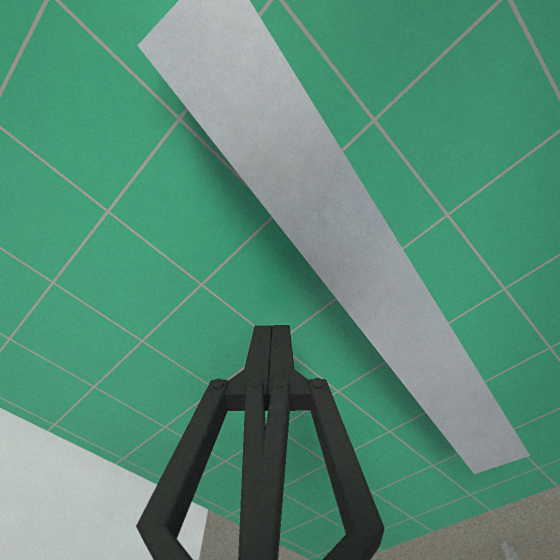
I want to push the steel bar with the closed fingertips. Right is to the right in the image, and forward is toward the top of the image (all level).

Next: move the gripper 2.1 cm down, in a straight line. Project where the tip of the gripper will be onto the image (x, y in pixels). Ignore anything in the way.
[273, 309]

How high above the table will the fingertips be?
-0.6 cm

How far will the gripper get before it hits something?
About 1.5 cm
